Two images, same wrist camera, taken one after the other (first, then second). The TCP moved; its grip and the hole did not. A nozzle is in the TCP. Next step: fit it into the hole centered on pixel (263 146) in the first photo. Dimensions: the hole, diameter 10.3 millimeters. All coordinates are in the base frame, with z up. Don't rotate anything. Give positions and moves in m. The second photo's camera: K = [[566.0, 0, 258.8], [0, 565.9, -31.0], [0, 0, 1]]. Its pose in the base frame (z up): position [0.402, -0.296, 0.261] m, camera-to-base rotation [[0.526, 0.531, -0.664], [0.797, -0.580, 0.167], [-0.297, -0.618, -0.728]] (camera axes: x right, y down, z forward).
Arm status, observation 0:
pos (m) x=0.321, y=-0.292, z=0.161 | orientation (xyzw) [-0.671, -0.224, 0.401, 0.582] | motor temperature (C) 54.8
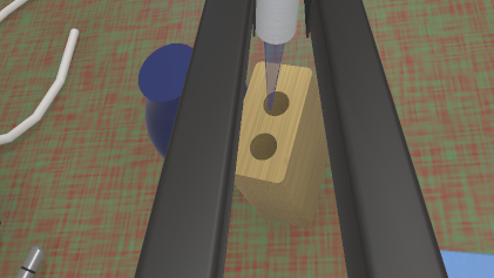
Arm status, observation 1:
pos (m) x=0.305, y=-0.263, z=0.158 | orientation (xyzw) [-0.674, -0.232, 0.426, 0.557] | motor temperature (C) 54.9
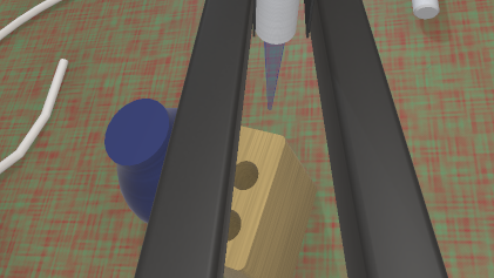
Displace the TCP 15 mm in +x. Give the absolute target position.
x=0.320, y=-0.263, z=0.158
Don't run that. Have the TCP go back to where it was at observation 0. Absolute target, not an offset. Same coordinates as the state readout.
x=0.321, y=-0.292, z=0.161
